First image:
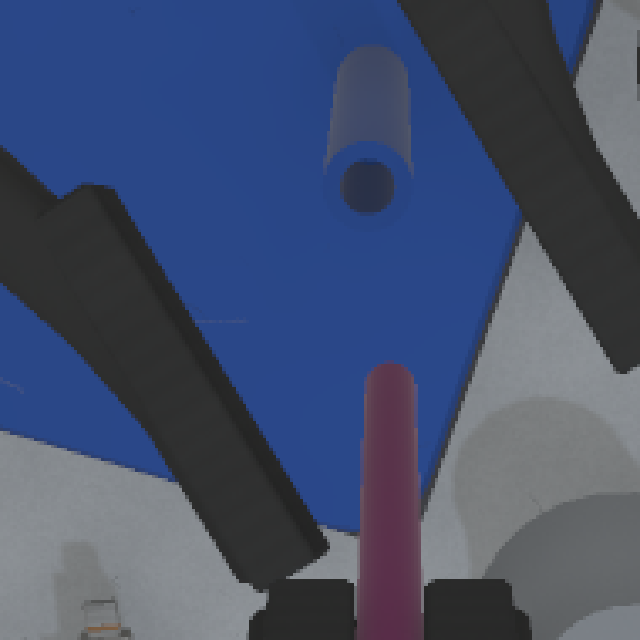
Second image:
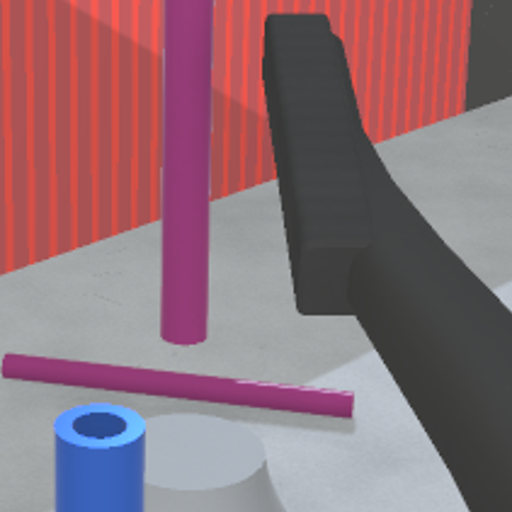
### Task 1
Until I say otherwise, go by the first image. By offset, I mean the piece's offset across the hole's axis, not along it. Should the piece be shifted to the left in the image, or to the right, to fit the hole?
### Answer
It should be shifted to the left.

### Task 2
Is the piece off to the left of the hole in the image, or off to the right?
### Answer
It's off to the right.

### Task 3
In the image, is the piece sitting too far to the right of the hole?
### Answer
Yes

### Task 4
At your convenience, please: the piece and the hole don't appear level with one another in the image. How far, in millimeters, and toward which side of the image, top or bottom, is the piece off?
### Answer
Toward the bottom, 20.4 mm

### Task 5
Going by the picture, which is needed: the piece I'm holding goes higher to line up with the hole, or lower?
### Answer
higher

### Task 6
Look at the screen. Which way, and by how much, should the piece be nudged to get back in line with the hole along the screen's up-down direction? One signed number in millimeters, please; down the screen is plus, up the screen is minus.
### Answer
-20.4 mm
